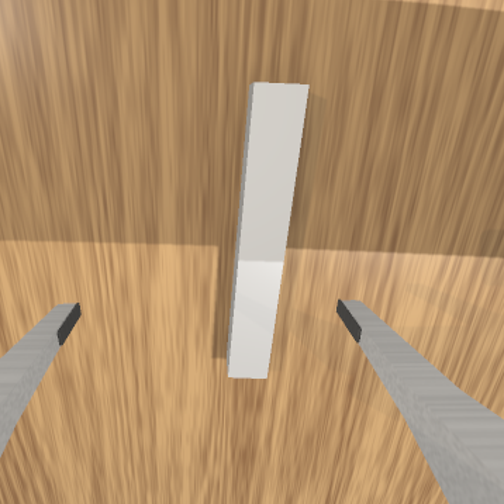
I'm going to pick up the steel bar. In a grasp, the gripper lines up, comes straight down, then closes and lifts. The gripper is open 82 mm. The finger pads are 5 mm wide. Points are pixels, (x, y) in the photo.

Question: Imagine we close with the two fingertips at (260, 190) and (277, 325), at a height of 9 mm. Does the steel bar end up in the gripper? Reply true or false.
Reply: false
